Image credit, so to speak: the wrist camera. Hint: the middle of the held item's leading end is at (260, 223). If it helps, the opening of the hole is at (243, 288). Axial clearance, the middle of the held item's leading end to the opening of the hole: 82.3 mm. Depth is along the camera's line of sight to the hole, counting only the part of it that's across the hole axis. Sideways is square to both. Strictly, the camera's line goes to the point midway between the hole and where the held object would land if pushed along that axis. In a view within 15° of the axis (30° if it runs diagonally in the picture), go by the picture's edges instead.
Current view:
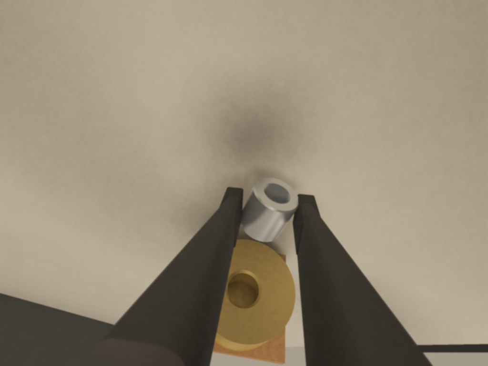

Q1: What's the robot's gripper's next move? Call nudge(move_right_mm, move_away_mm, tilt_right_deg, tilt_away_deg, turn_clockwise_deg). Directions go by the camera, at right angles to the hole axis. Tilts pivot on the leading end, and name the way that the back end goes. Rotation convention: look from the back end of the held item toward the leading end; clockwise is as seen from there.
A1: nudge(8.2, -8.3, -4, -10, 0)
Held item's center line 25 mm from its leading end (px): (276, 193)
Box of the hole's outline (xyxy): [227, 272, 259, 305]
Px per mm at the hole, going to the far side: 1.2
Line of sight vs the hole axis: 19.7°
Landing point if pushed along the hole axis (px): (239, 274)
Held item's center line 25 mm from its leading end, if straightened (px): (271, 197)
